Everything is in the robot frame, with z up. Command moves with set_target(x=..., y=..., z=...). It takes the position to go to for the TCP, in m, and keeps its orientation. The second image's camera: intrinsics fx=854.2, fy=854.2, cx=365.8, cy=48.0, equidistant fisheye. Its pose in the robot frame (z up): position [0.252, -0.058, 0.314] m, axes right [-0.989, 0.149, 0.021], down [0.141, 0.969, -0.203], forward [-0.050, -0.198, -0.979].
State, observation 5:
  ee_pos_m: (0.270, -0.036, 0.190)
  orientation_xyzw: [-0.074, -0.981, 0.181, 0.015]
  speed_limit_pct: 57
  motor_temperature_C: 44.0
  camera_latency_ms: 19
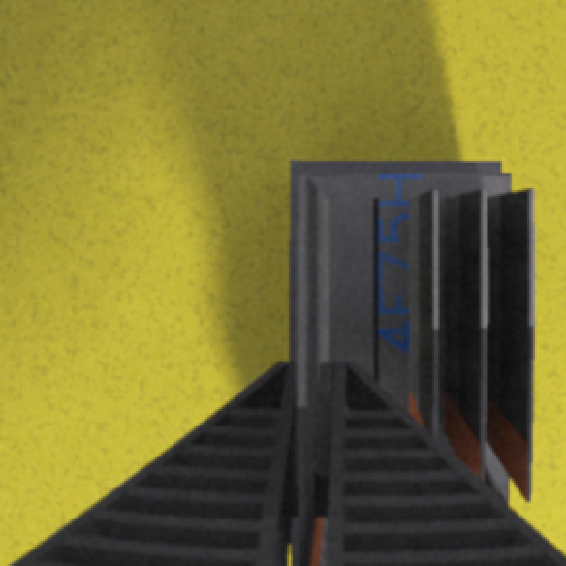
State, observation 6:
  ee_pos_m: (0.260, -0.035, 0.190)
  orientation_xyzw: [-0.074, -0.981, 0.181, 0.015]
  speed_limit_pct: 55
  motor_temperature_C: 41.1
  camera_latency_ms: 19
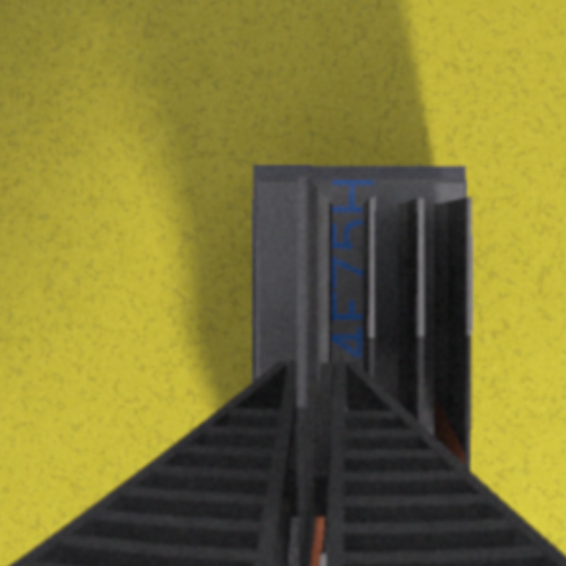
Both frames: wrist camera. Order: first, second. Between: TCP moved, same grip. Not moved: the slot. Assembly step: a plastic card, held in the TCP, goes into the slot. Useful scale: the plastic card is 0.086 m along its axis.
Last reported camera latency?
19 ms
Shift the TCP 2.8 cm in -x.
set_target(x=0.232, y=-0.035, z=0.190)
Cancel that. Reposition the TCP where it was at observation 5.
set_target(x=0.270, y=-0.036, z=0.190)
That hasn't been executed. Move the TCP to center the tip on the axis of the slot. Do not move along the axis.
set_target(x=0.260, y=-0.035, z=0.190)
